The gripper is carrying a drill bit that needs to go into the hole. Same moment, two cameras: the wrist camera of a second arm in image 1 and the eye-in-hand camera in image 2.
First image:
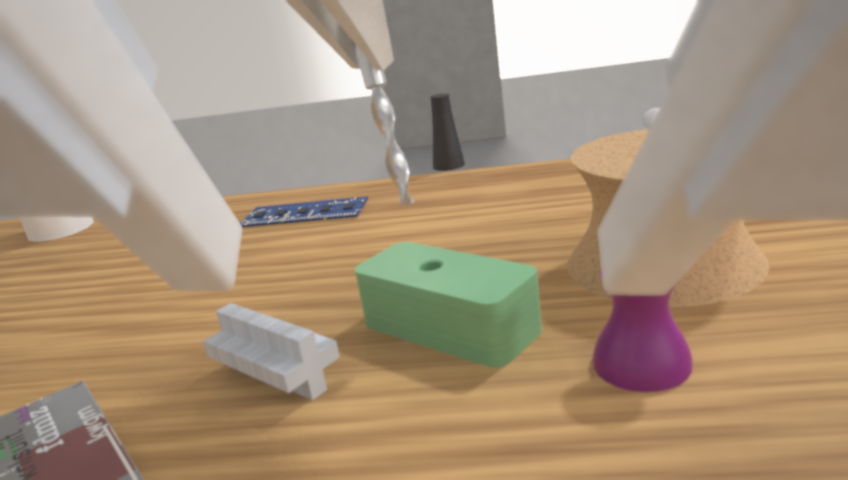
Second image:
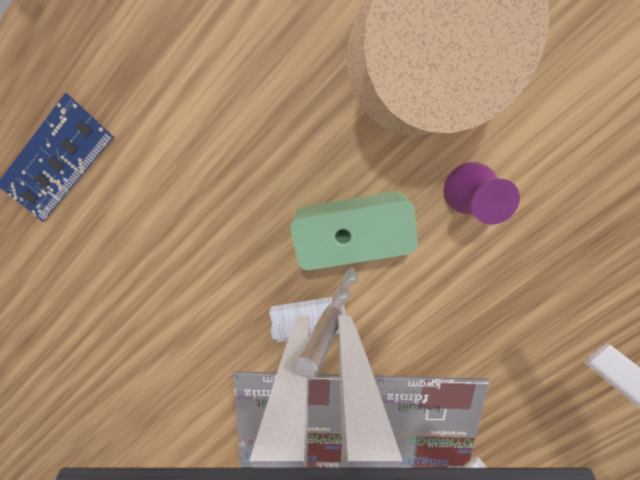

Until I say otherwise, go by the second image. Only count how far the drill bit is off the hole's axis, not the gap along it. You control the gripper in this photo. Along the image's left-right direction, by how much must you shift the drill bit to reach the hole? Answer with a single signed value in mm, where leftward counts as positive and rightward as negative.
+2.3 mm

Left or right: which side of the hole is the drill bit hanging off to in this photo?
right

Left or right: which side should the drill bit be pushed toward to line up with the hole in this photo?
left

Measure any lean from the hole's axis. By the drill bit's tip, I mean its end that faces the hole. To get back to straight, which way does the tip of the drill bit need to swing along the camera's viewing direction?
Toward the camera

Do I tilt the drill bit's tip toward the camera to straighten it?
Yes.

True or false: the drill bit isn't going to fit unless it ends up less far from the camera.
True

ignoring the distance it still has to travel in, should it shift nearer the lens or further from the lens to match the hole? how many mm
nearer the lens, 9.3 mm

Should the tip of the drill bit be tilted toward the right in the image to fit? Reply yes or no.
no

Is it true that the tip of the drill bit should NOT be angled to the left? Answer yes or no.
no
